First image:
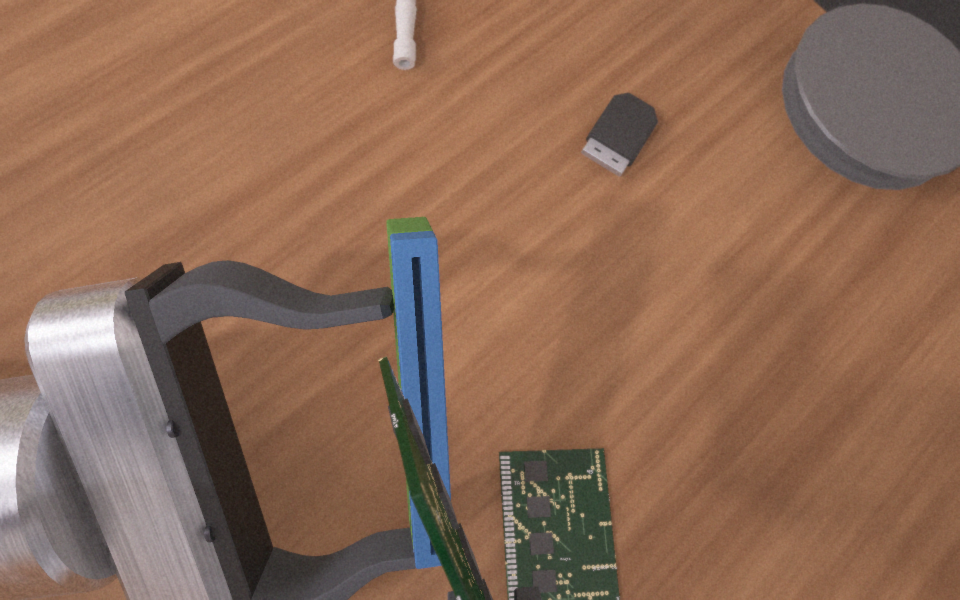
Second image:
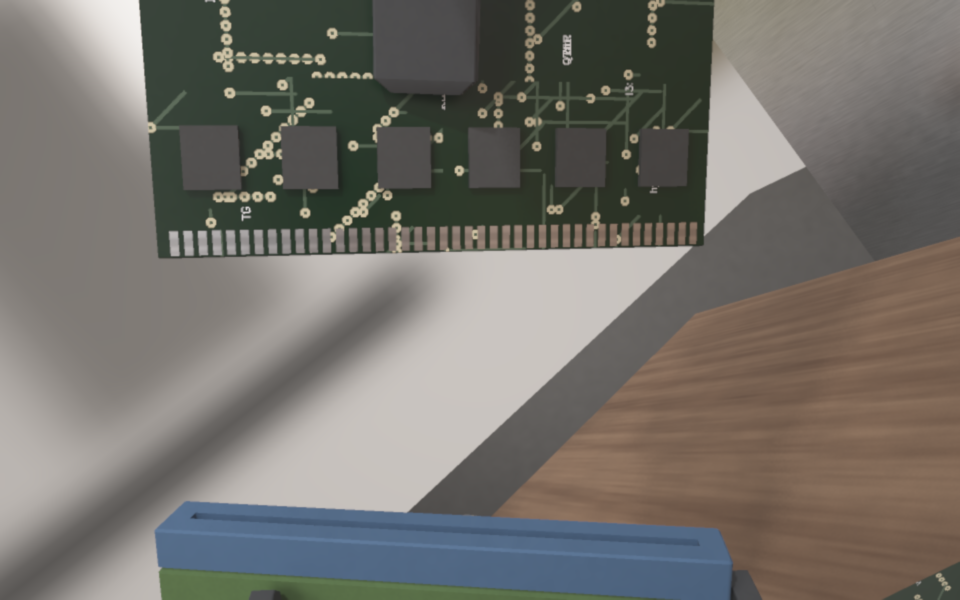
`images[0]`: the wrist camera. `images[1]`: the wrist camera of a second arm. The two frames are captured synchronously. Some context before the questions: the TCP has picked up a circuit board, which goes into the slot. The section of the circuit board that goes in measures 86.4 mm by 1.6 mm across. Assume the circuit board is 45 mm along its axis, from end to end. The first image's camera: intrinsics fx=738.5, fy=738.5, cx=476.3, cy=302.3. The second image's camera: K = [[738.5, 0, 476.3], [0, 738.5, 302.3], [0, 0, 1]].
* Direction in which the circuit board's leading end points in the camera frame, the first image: [-0.21, -0.32, 0.92]
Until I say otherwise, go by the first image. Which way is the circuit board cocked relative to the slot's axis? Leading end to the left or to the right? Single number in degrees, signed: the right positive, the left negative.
-2.5
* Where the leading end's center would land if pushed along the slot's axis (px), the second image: (451,524)
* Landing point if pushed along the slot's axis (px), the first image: (432,424)
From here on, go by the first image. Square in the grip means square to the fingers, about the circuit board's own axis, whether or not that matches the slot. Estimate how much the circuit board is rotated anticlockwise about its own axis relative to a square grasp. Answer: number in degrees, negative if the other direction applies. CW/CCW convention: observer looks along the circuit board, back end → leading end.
17.1
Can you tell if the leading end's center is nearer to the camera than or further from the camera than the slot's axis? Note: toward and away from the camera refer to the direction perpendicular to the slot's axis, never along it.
Further
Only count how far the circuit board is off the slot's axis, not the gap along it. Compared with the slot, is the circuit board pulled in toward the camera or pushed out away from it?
Pushed out
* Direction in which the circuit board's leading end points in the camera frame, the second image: [0.01, 0.99, 0.16]
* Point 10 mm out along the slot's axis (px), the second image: (435,473)
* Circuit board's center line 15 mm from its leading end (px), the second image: (447,155)
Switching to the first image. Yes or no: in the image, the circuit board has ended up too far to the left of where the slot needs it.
No
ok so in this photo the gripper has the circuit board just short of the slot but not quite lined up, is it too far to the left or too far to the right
too far to the right
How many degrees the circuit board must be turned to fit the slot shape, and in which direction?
16.8° clockwise
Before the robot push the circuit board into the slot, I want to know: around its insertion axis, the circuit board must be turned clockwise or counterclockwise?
Clockwise
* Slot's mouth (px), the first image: (426,417)
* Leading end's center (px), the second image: (448,251)
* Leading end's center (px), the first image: (459,537)
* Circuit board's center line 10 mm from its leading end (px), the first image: (470,569)
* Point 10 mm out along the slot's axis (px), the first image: (430,436)
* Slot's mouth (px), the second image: (436,528)
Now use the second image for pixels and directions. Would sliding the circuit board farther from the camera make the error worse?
Yes
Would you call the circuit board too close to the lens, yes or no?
No
